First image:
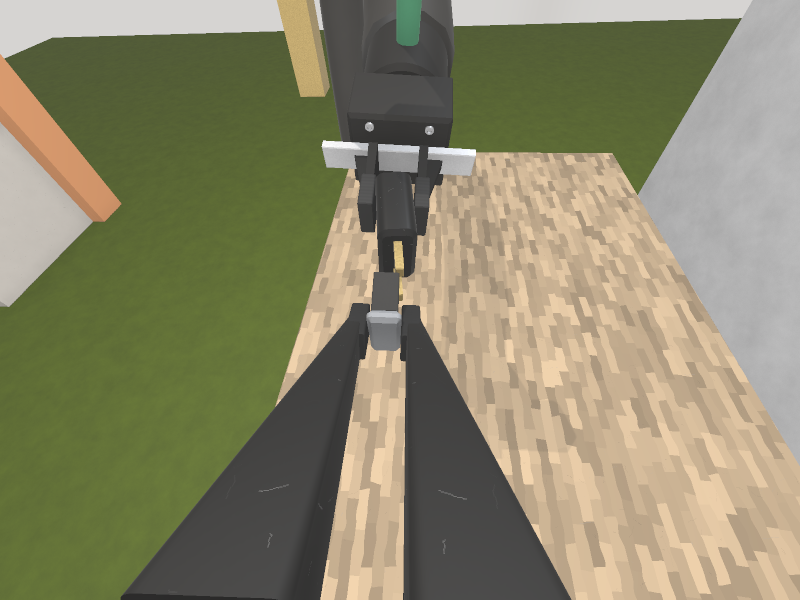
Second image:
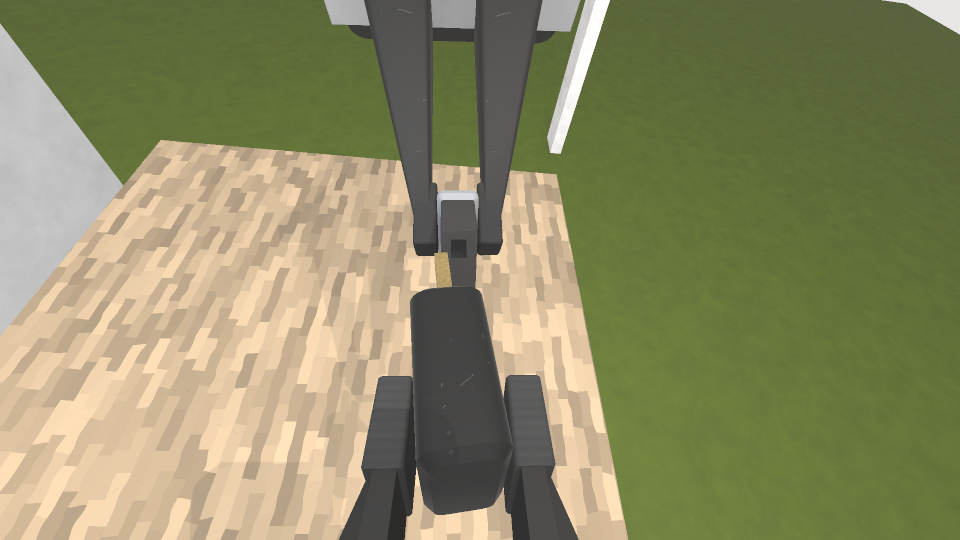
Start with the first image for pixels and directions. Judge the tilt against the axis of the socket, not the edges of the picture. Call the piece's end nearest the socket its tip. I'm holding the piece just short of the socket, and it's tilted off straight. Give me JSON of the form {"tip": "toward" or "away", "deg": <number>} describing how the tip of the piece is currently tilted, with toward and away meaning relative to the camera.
{"tip": "toward", "deg": 4.7}
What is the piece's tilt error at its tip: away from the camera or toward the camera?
The tip is off by 4.7° toward the camera.
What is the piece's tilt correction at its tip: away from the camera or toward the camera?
The tip needs 4.7° away from the camera.
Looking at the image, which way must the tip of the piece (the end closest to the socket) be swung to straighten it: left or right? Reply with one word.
left
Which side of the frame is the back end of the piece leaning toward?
Left
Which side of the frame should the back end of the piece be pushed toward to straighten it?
Right
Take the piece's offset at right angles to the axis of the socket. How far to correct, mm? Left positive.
6 mm
